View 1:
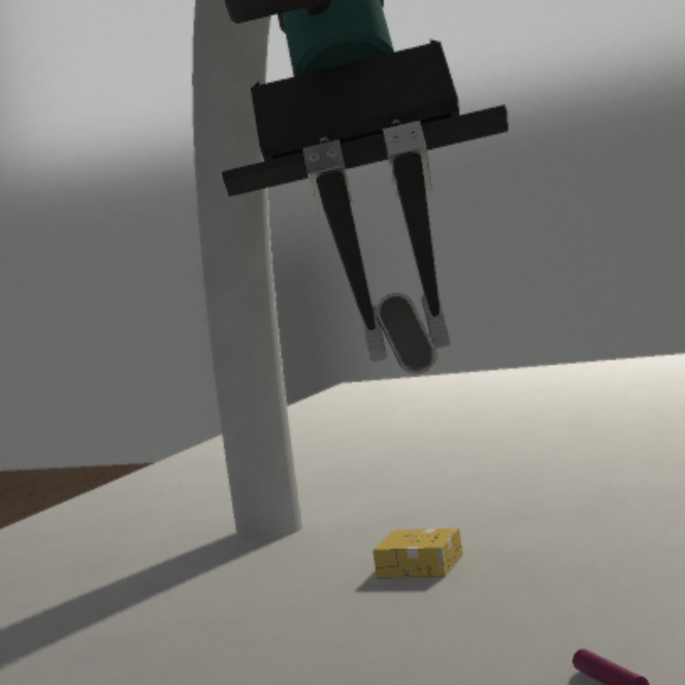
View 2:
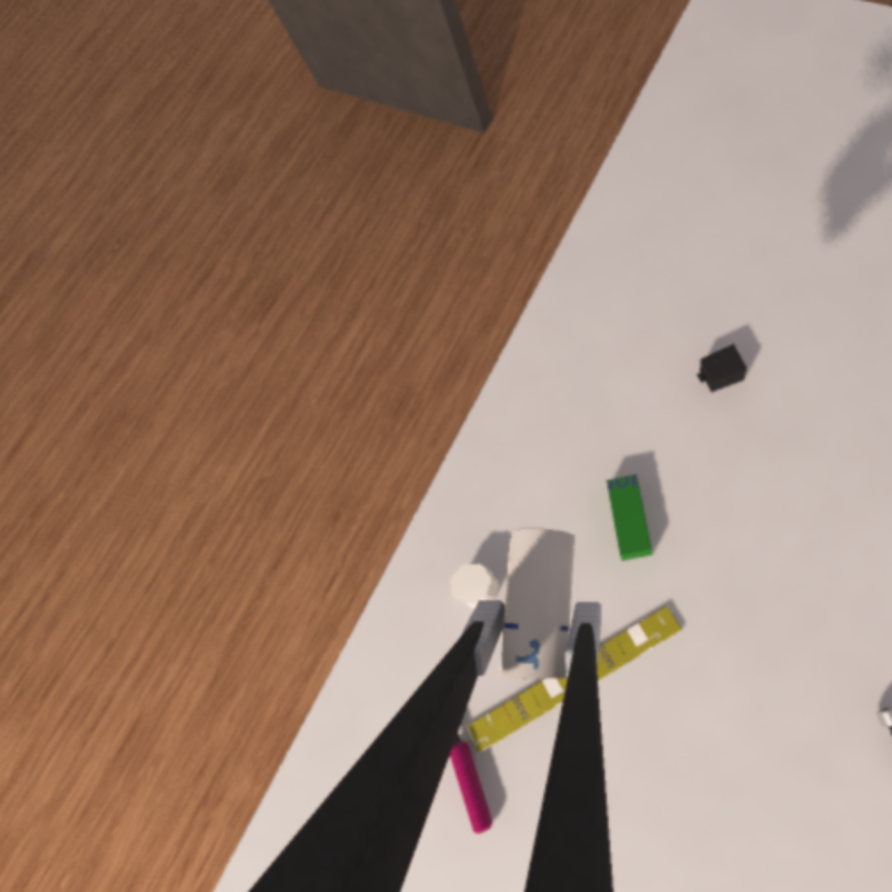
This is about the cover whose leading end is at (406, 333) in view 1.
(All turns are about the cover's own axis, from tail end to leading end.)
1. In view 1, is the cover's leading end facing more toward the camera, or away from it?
Toward

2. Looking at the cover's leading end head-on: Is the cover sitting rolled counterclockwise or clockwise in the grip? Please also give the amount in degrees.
14° counterclockwise

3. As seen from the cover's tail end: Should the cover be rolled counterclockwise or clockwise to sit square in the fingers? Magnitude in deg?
14° counterclockwise

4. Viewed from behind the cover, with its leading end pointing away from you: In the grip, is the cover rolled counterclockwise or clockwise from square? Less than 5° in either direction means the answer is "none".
Clockwise

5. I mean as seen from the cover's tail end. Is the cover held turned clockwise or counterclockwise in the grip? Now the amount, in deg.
14° clockwise
